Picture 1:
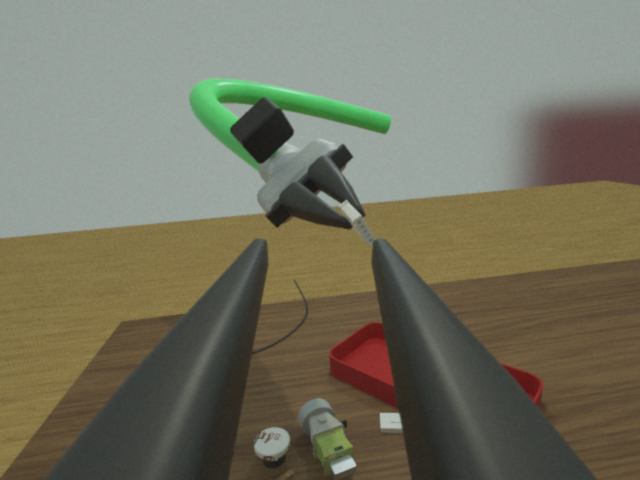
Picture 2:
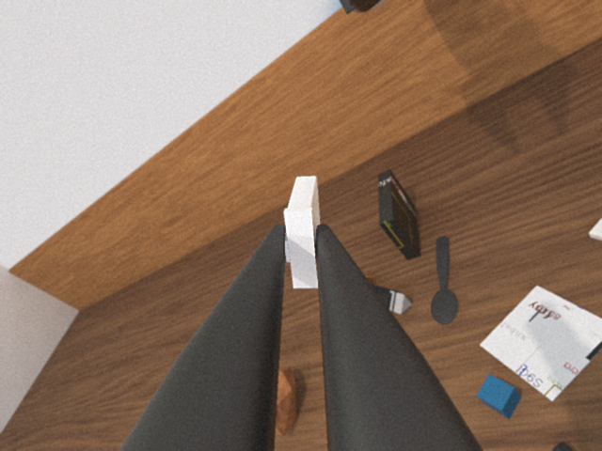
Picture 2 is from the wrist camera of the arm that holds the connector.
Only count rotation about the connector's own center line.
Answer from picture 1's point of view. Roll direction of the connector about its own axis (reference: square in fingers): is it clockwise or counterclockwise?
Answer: Clockwise
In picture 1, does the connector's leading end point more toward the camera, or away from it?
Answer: Toward
